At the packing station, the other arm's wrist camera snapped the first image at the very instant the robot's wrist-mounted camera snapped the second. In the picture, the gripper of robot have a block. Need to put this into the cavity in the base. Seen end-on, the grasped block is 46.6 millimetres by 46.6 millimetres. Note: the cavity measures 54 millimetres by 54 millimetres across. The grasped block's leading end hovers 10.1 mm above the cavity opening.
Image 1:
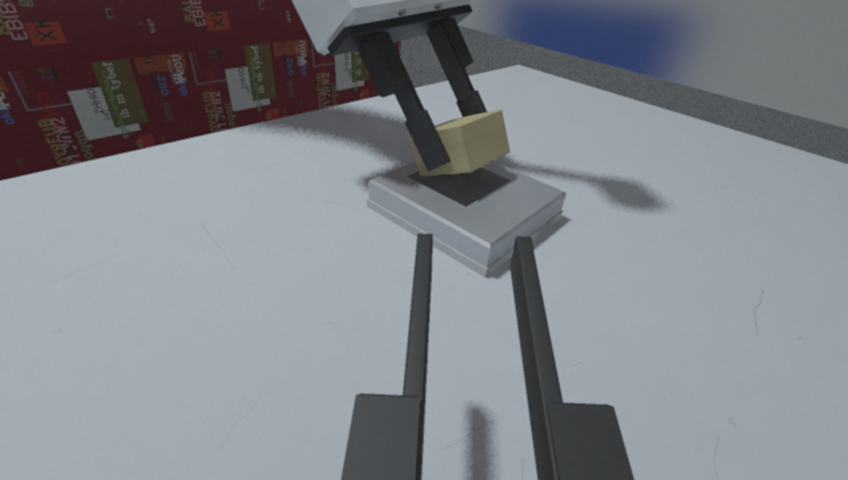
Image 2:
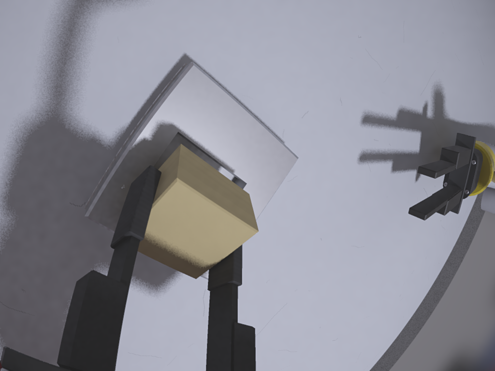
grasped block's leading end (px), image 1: (465, 164)
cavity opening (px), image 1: (459, 178)
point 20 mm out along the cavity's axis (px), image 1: (462, 152)
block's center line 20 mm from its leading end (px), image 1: (458, 137)
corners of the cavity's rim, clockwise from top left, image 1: (406, 176), (453, 155), (511, 180), (466, 207)
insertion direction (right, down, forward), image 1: [-0.07, 0.80, 0.59]
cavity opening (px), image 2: (187, 197)
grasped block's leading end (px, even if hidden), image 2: (188, 197)
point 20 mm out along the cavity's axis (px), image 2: (197, 208)
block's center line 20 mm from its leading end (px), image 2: (187, 223)
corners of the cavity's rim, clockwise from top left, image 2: (178, 131), (247, 183), (198, 253), (123, 212)
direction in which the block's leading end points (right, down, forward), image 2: [-0.15, -0.58, 0.80]
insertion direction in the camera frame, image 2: [-0.45, -0.24, 0.86]
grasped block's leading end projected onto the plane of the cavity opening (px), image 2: (184, 192)
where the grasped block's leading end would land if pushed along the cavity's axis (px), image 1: (463, 177)

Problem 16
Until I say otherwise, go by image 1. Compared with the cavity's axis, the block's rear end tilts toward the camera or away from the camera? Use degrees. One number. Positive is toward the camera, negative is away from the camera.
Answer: -15.6

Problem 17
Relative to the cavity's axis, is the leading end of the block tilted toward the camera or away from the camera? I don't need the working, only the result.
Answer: toward

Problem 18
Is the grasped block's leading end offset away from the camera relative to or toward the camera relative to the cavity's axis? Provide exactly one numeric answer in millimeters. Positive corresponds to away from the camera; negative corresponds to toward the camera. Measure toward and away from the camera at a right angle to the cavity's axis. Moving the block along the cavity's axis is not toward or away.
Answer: 2.4

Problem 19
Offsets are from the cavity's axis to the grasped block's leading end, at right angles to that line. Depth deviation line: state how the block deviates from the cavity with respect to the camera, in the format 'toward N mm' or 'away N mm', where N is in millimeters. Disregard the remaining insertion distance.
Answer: away 2.4 mm

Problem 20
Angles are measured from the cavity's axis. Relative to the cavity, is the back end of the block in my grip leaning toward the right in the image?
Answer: No
